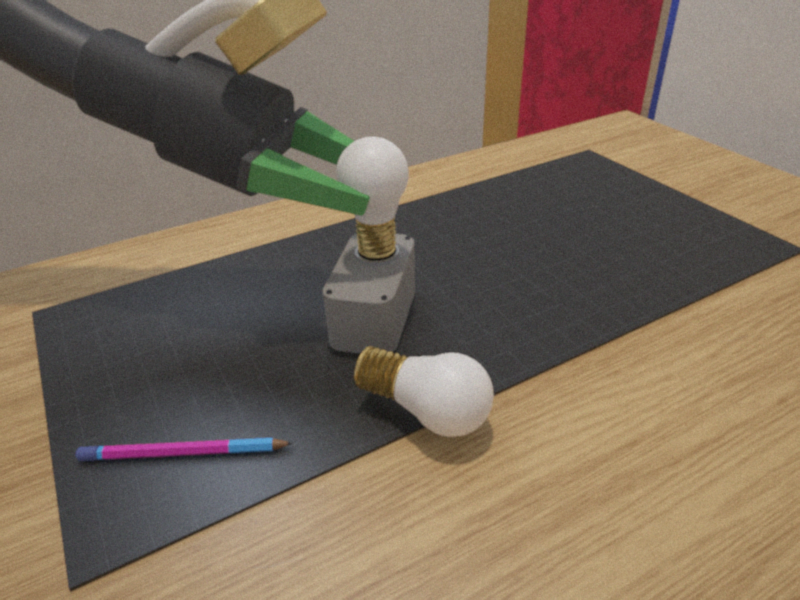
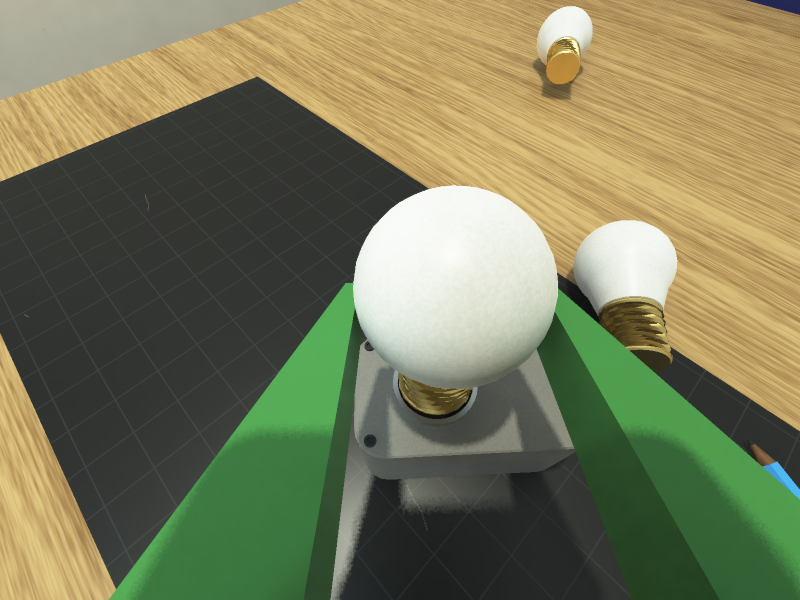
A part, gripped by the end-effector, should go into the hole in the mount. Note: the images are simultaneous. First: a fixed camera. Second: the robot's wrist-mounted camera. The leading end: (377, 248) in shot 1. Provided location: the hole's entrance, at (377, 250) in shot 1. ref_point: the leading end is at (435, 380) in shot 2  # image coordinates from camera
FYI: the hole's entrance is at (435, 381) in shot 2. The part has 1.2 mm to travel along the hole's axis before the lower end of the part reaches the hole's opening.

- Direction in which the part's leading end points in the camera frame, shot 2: [0.00, 0.55, 0.84]
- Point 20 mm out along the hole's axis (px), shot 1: (375, 224)

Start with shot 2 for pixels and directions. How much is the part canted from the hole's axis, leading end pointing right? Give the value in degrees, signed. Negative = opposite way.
0
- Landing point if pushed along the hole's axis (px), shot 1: (377, 250)
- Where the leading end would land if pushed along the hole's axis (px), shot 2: (434, 381)
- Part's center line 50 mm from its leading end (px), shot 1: (373, 180)
